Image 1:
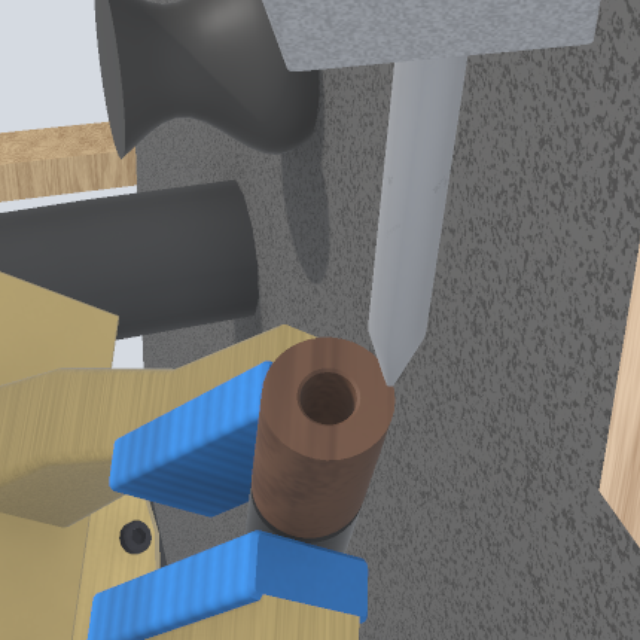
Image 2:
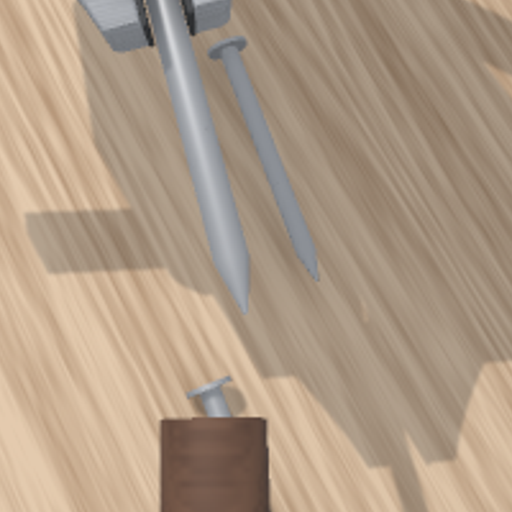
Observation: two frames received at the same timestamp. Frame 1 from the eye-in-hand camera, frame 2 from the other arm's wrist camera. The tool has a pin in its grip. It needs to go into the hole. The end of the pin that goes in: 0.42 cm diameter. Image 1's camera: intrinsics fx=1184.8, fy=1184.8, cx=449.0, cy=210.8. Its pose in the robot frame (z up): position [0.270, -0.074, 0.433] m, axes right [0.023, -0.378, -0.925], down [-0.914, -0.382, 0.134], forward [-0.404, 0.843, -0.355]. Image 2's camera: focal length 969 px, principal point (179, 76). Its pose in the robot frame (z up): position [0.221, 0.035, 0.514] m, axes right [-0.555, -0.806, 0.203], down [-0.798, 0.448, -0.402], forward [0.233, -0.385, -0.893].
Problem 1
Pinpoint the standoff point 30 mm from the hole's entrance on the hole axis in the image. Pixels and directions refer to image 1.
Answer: (373, 201)
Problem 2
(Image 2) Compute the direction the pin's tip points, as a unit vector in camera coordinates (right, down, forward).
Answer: [0.24, 0.92, -0.31]
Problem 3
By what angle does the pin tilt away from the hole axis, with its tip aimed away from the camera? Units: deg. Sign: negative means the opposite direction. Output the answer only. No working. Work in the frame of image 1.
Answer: -12
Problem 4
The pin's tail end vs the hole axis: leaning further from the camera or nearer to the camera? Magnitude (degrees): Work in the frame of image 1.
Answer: 12° further
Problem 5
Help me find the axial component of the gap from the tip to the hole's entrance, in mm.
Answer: 11.3
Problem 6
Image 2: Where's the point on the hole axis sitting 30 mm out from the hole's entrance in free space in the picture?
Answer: (207, 147)
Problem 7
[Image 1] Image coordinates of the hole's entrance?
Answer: (328, 396)
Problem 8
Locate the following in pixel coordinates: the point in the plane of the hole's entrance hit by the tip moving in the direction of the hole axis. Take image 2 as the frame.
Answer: (249, 419)
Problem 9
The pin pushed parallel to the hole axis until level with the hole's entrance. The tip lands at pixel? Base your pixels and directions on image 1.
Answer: (371, 441)
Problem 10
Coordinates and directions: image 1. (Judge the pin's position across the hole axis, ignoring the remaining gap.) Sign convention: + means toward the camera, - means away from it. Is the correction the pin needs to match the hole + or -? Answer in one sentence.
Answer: The correction is -.
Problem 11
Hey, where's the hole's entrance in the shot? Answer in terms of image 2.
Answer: (213, 419)
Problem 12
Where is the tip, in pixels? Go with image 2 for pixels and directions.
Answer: (246, 313)
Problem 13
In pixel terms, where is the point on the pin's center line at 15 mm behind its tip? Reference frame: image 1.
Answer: (407, 243)
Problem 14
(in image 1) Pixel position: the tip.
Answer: (390, 383)
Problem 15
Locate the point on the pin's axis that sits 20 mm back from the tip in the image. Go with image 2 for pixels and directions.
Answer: (201, 147)
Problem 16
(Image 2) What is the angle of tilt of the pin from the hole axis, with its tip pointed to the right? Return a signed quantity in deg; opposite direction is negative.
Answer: 13
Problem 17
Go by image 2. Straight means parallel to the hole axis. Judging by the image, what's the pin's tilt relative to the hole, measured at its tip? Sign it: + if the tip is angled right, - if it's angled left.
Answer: 13°
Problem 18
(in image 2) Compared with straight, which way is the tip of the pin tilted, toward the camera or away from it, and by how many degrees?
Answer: Away from the camera, 3°
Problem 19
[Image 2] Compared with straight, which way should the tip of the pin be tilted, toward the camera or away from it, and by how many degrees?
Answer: Toward the camera, 3°
